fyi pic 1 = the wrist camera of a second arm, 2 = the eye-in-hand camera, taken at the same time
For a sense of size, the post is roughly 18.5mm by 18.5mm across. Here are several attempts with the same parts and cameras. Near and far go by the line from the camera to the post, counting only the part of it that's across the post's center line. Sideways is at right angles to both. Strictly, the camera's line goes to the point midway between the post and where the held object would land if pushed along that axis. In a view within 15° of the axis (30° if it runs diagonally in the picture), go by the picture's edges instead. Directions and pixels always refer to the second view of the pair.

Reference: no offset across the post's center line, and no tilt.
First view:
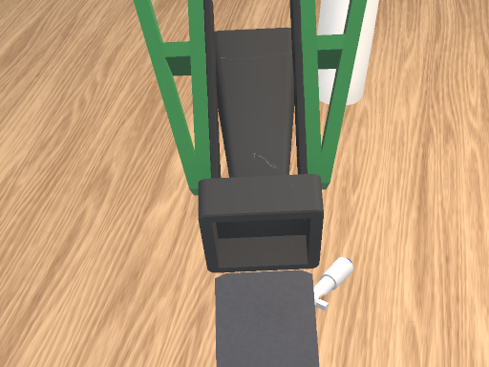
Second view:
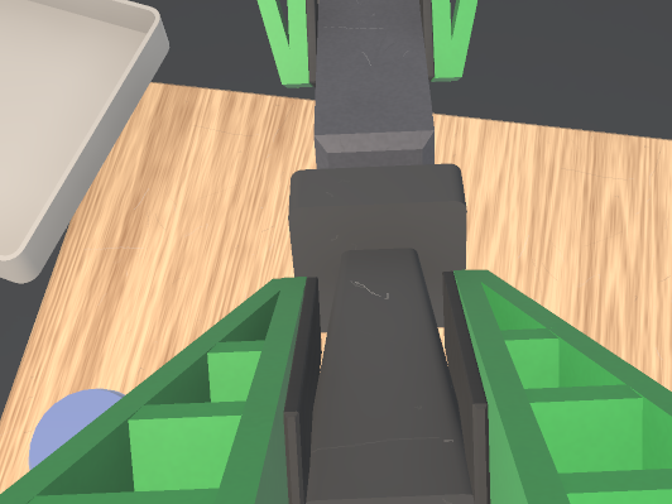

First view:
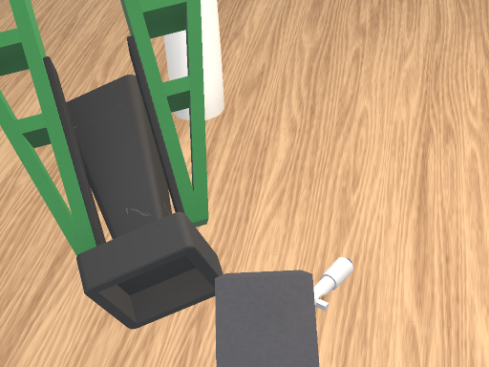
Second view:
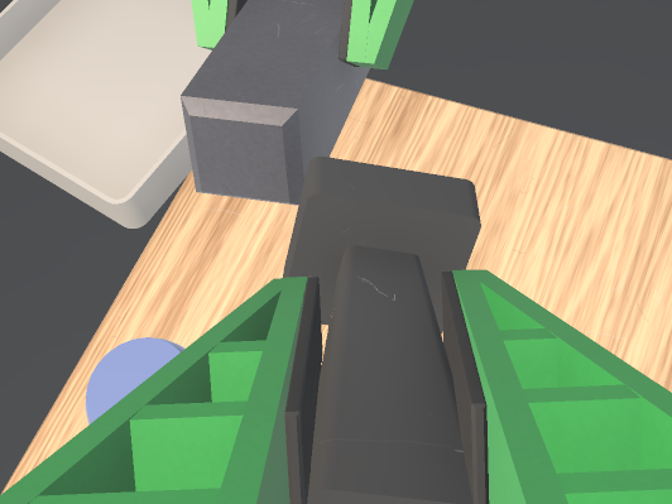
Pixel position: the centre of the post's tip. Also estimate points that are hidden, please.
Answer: (240, 159)
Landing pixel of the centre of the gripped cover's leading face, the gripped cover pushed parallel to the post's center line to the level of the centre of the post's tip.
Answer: (382, 214)

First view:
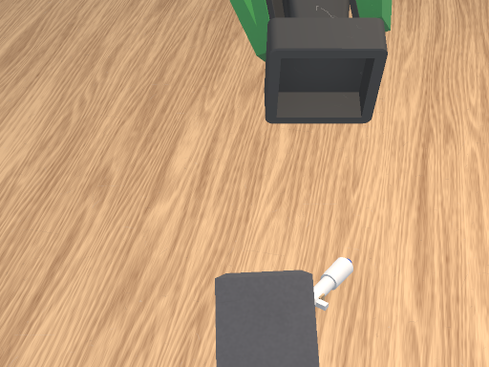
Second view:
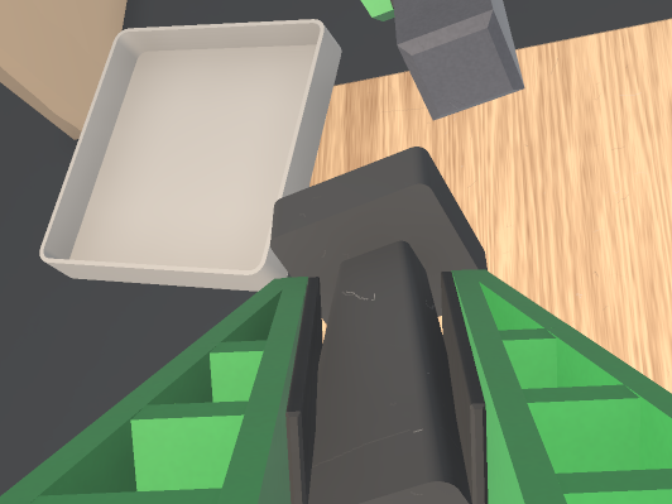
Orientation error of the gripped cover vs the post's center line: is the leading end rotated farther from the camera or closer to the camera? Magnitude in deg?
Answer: 0 deg
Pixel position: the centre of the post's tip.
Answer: (463, 72)
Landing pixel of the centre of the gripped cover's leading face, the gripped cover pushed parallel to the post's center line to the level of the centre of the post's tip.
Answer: (374, 70)

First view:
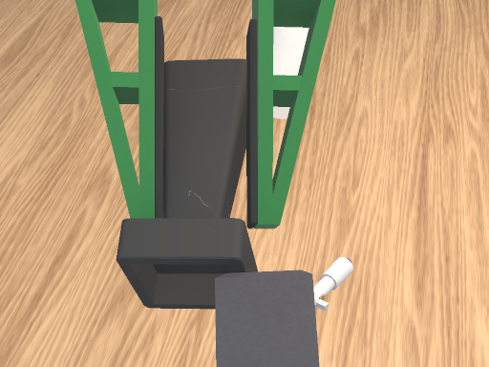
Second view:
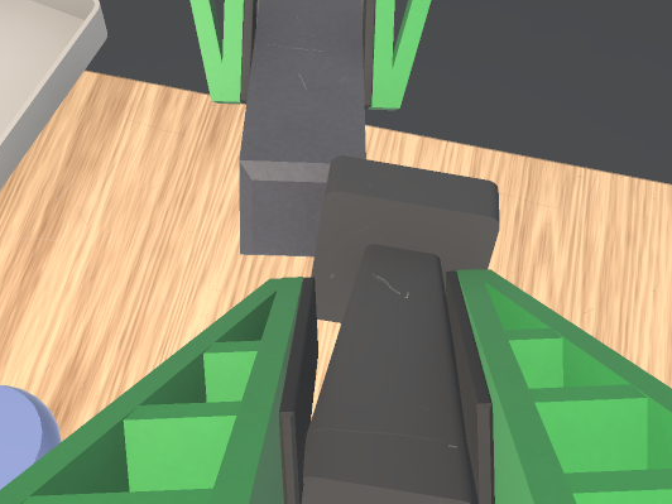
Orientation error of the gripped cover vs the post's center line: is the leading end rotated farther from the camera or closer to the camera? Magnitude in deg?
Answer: Farther, 2 deg
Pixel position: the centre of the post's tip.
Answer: (300, 219)
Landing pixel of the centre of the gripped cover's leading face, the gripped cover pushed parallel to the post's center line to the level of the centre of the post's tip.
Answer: (401, 224)
